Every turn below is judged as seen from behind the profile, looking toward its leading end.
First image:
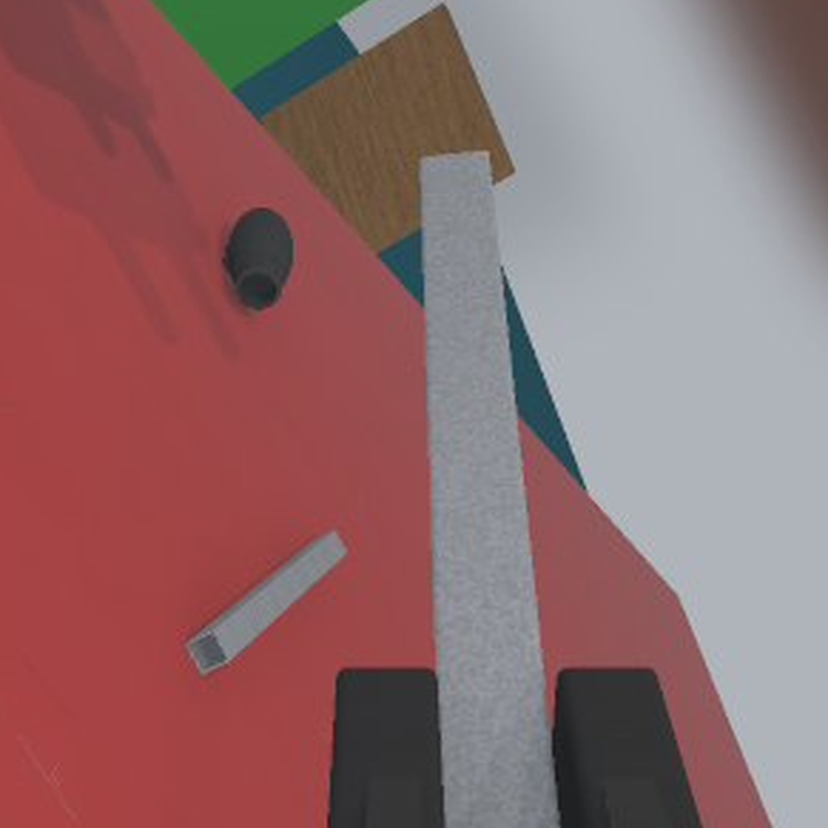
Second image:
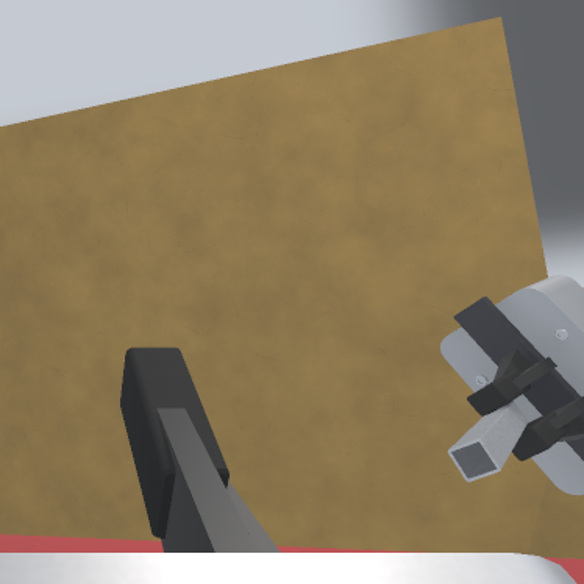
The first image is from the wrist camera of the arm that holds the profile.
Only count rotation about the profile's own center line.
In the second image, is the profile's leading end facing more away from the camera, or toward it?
toward
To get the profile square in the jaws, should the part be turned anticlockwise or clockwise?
clockwise
